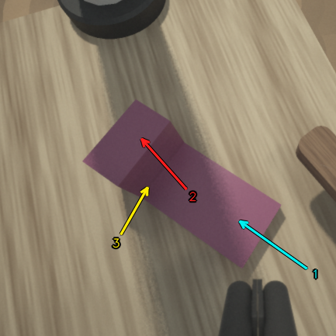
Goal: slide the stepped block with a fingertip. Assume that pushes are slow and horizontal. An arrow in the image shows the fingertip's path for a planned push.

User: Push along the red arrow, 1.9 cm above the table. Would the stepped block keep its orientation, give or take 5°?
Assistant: Yes.
